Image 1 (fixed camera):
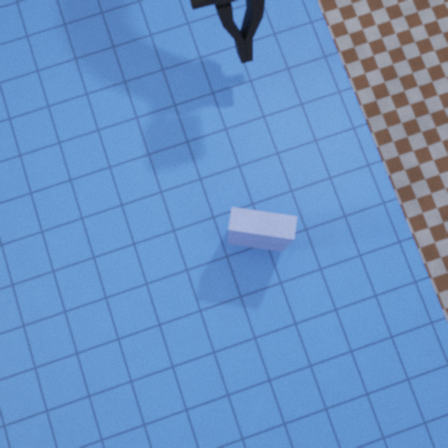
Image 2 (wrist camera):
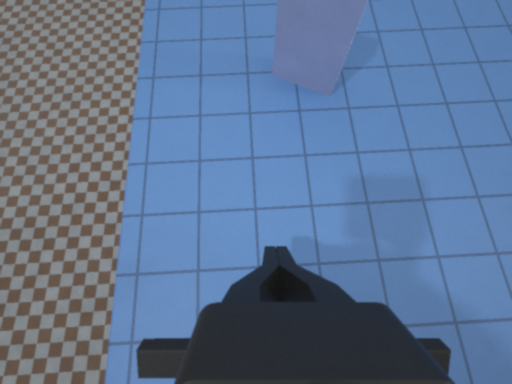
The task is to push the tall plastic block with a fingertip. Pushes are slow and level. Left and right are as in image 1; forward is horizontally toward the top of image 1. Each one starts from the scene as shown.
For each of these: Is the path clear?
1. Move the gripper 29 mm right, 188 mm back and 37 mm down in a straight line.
No
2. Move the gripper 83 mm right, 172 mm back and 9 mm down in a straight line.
Yes
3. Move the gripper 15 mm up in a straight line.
Yes
